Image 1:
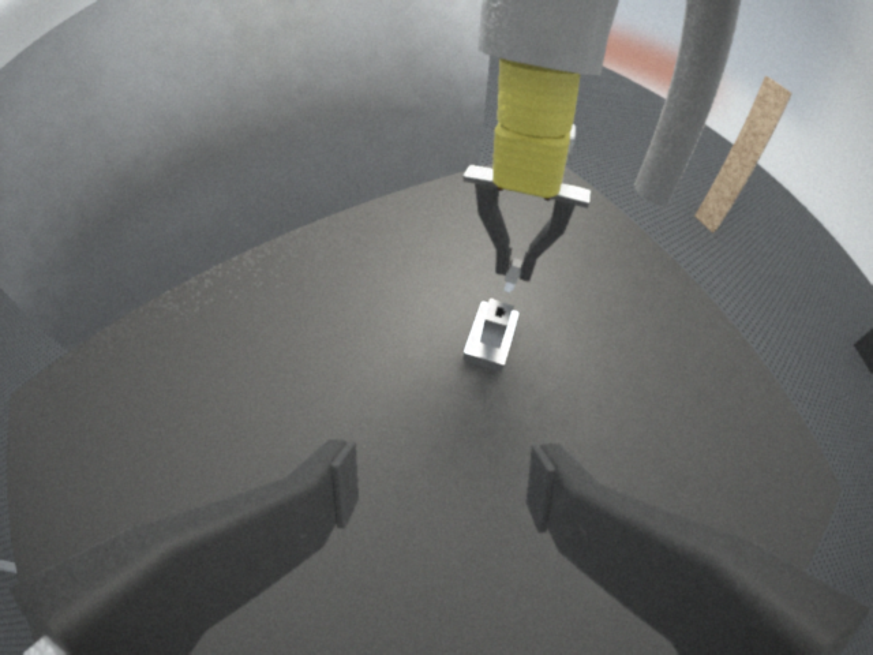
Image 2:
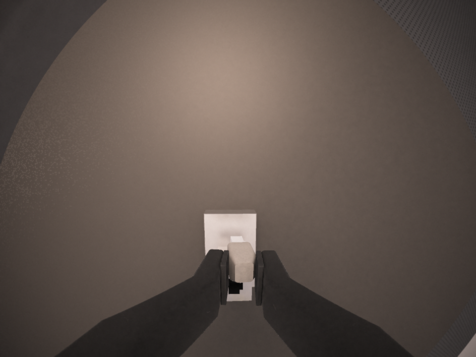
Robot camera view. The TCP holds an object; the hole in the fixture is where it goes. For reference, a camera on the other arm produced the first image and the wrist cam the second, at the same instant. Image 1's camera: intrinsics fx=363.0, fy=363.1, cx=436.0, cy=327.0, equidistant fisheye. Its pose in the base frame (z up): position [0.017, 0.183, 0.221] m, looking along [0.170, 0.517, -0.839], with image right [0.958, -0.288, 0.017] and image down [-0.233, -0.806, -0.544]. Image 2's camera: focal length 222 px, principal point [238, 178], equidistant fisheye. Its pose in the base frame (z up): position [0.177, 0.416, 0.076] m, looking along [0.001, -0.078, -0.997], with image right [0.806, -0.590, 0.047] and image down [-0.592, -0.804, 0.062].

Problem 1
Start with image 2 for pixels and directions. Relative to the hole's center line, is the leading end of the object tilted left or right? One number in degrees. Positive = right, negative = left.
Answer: -4

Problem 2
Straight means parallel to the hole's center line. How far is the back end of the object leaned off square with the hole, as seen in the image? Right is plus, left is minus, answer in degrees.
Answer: 4°

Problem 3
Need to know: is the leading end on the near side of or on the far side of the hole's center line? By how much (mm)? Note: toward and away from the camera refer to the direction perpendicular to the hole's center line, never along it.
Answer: near side, 30.4 mm

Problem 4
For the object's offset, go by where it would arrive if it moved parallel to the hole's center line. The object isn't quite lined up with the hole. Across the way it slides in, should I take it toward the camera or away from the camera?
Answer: away
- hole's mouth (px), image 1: [499, 312]
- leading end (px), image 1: [508, 287]
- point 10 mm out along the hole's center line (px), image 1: [501, 305]
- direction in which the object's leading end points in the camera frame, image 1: [-0.08, 0.53, 0.85]
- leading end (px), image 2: [236, 245]
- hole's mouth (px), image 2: [234, 286]
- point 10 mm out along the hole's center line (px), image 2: [234, 294]
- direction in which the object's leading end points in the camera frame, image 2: [-0.11, -0.06, 0.99]
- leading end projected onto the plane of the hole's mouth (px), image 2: [235, 243]
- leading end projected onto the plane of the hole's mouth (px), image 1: [507, 288]
